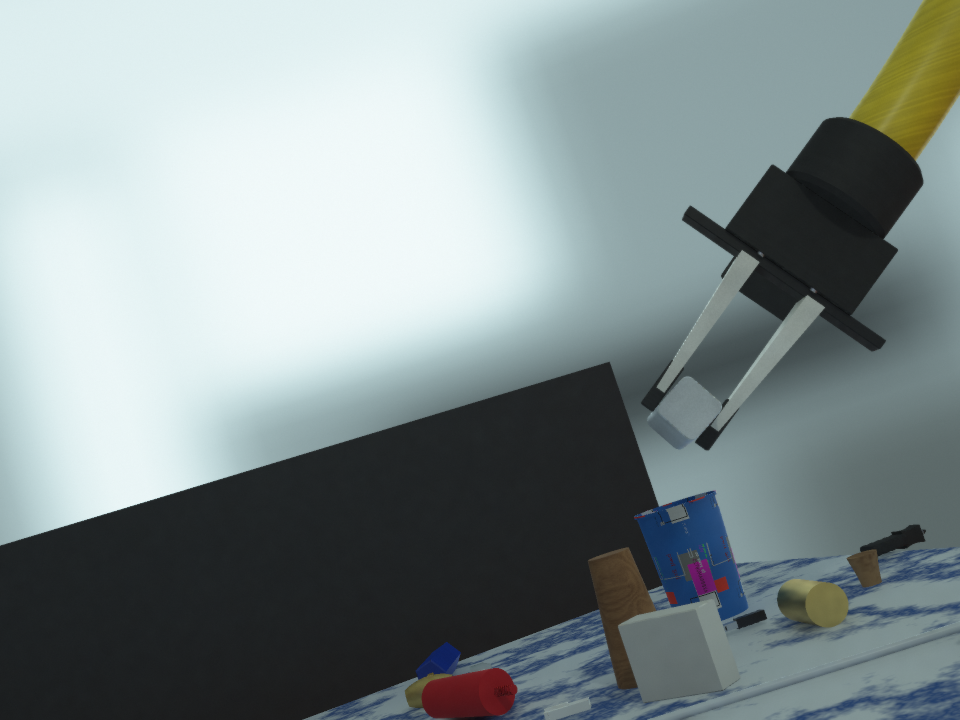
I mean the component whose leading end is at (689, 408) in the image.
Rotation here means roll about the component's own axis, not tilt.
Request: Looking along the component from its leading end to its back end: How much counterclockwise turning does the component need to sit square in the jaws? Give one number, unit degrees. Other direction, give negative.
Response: 5.5
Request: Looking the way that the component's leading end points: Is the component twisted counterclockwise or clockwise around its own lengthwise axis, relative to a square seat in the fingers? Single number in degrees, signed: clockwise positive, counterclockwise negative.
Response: -5.5
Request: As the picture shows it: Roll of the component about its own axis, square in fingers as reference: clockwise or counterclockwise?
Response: clockwise
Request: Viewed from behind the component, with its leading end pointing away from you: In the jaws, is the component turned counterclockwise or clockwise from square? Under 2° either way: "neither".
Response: counterclockwise
